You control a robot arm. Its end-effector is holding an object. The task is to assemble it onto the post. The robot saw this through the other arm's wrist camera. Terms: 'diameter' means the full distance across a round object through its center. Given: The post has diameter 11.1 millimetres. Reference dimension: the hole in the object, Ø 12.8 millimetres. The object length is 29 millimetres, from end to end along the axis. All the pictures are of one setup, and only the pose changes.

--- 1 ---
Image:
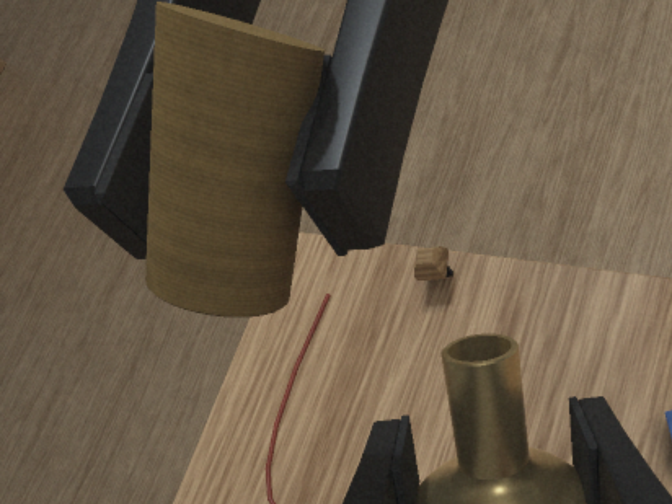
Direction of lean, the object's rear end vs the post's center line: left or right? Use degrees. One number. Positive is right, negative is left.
20

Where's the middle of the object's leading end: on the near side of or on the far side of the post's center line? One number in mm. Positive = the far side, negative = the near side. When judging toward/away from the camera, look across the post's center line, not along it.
-0.9
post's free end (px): [479, 348]

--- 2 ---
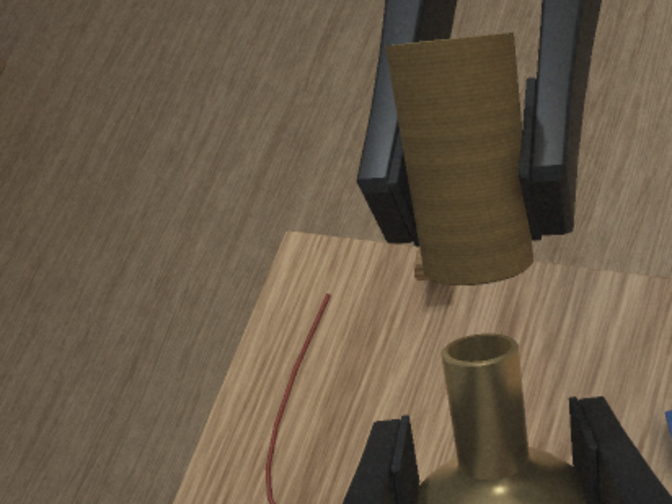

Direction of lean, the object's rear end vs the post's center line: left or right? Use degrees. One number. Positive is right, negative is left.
0

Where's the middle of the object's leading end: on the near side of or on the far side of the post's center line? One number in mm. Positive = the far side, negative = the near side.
6.1

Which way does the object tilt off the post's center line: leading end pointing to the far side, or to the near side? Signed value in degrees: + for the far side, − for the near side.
2
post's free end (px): [479, 348]

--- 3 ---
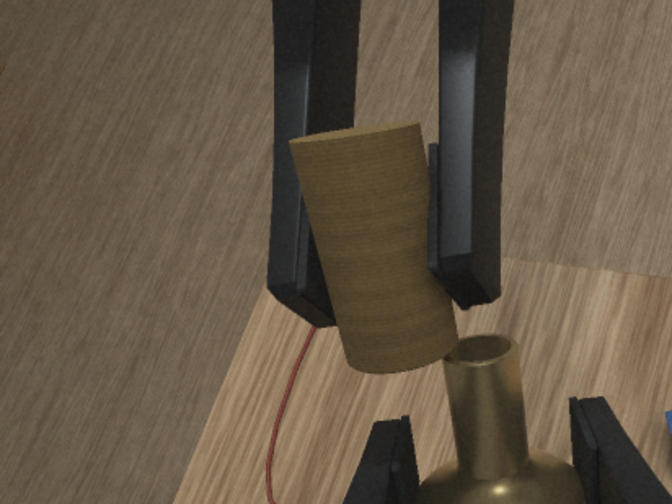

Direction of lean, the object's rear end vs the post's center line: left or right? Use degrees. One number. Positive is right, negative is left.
-2

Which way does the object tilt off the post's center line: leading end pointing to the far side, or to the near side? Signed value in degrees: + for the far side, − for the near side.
-1
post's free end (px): [479, 348]

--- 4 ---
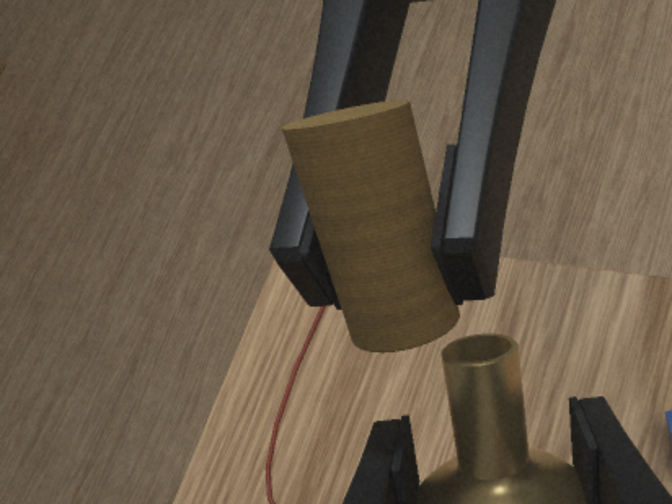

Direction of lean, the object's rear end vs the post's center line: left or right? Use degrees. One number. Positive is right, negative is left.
-5

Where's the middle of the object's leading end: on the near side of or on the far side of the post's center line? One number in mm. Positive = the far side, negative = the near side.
4.2

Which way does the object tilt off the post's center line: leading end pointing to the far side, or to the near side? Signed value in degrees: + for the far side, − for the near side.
3
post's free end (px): [479, 348]

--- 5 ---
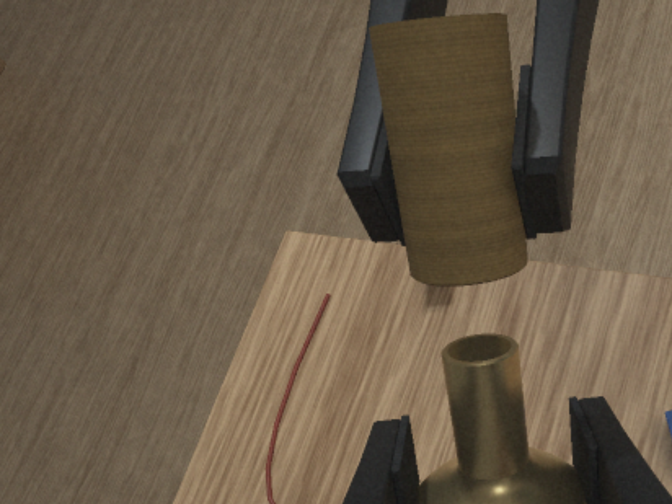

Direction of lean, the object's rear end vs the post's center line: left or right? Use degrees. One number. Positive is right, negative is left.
0

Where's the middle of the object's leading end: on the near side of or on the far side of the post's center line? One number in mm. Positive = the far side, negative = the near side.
0.0

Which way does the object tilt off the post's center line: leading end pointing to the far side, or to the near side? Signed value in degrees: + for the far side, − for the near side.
0
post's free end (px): [479, 348]

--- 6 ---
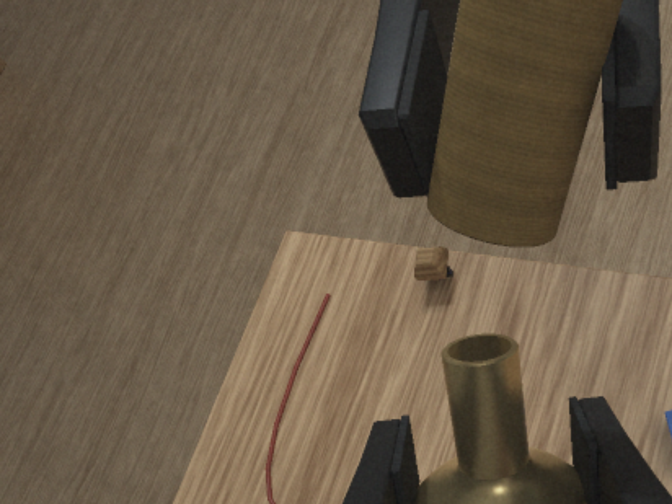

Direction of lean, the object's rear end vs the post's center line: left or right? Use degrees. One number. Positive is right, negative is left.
18

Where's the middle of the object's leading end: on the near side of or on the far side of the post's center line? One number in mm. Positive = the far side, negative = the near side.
-6.7

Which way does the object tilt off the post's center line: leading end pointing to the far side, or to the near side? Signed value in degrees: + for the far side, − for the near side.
9
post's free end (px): [479, 348]

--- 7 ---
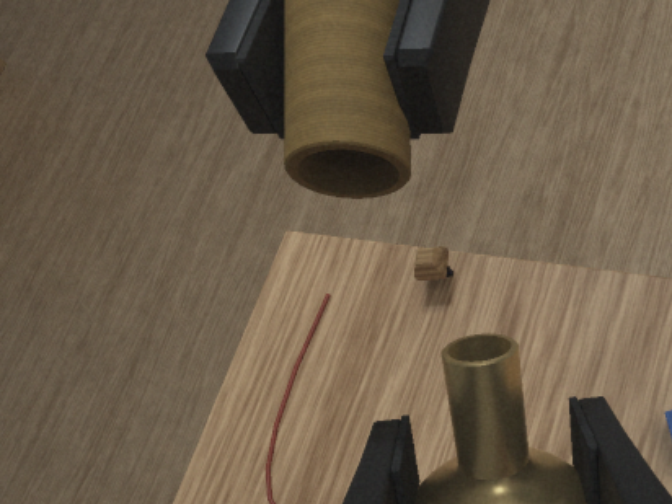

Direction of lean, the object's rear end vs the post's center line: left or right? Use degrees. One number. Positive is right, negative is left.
7

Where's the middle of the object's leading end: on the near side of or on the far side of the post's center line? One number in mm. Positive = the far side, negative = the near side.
4.6

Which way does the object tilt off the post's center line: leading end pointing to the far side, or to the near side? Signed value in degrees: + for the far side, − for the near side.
-34
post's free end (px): [479, 348]

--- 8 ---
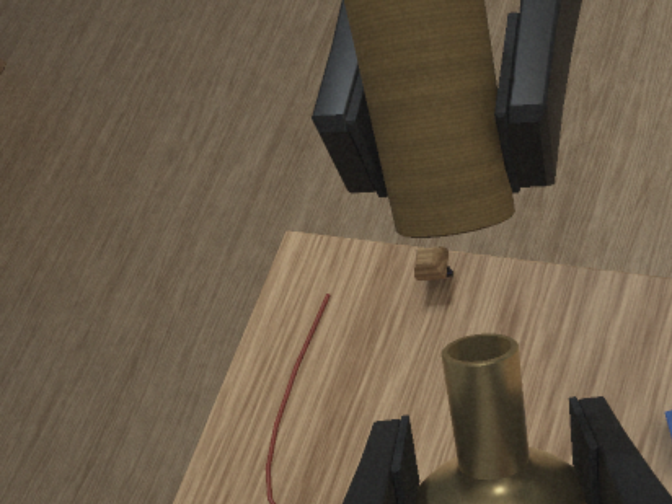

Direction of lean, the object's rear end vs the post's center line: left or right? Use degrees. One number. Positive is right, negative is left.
-3

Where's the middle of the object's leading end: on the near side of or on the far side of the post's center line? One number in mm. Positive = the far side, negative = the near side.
1.1

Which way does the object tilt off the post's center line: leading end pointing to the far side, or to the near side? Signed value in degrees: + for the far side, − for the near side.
-1
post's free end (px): [479, 348]
